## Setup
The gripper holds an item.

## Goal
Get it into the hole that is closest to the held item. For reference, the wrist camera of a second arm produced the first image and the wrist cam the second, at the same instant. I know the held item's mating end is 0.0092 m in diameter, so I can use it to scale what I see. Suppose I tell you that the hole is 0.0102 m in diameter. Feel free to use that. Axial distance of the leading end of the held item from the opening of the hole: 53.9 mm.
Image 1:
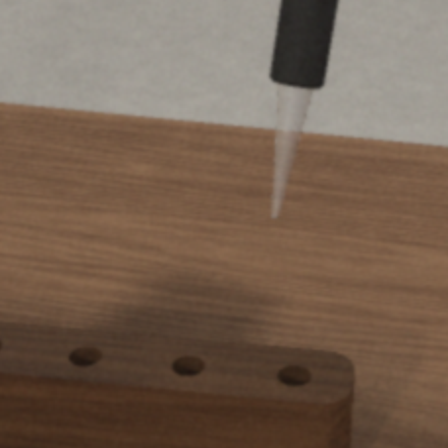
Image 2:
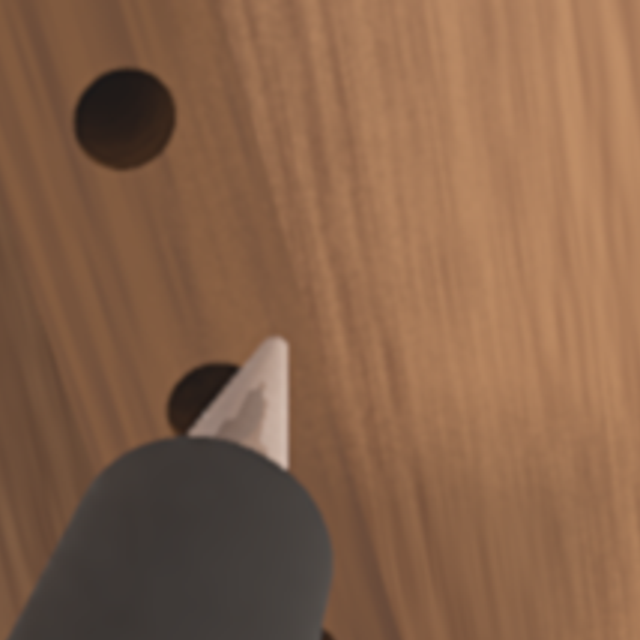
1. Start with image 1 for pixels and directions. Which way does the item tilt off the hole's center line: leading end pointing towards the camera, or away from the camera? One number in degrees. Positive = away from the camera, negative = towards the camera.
-17
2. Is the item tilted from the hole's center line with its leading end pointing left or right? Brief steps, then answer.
Leading end at (274, 217)
50 mm back along its center line: (305, 25)
If it were straight, that would be at (274, 35)
The difference has a component of 31.8 px right
At about 4.07 px/mm, that's 31.8 / 4.07 = 7.8 mm
Its back end leans asin(7.8 / 50) = 9° that way, so its leading end points left
Final answer: left
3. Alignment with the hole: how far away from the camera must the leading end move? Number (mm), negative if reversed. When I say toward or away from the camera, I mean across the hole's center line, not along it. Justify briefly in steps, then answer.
Image 1: leading end at (274, 217), hole at (294, 375)
Image 2: leading end at (274, 349), hole at (124, 119)
Let g be the gap along the axis, d the offset away from image 1's camera, and s the offset to the right in image 1
s ≈ -5.6 mm
In image 1 it looks 42.2 mm out along the axis: 0.79 g + 0.62 d + 0.01 s = 42.2
In image 2 it looks -0.5 mm across the axis (right is positive): -0.99 d + 0.14 s = -0.5
Solving: g = 53.7 mm, d = -0.3 mm
Final answer: 0.3
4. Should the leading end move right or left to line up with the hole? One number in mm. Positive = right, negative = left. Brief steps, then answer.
Leading end at (274, 217), hole at (294, 375)
Gap along the axis ≈ 53.9 mm
Pushed straight in, it lands at (275, 376)
Its miss has a component of 19.0 px left
Scale that way ≈ 3.38 px/mm
Offset = 19.0 / 3.38 = 5.6 mm
Final answer: 5.6
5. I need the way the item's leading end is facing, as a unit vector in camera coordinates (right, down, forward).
[-0.15, 0.94, 0.32]
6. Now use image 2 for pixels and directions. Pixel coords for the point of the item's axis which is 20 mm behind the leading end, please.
(237, 450)
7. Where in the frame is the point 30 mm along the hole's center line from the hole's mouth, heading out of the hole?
(179, 198)
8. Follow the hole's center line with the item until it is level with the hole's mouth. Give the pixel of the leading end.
(151, 167)
